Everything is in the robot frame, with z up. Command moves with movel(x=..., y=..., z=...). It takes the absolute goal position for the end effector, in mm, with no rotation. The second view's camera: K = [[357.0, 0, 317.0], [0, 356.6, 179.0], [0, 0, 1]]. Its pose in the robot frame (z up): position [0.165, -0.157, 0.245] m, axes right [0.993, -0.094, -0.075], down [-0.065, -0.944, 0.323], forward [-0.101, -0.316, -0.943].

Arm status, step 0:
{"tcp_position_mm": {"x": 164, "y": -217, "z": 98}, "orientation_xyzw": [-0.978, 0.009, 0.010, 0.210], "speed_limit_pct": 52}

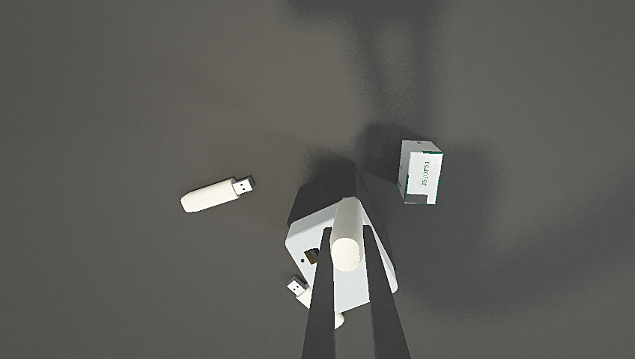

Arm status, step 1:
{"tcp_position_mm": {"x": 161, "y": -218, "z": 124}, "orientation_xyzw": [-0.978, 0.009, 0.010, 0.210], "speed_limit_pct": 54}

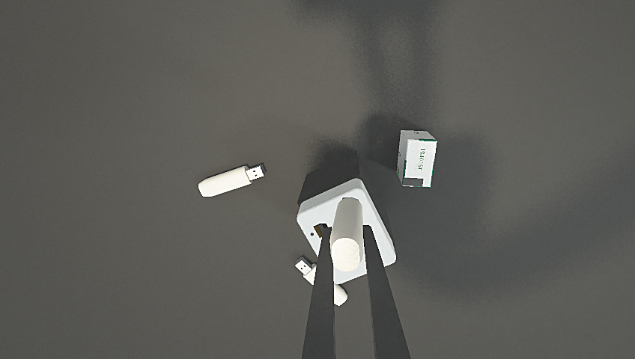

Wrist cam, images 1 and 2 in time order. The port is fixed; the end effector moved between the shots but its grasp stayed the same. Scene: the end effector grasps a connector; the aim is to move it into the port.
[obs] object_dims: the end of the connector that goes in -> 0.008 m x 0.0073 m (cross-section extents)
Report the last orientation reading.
[-0.978, 0.009, 0.010, 0.210]

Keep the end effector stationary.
movel(x=161, y=-218, z=124)
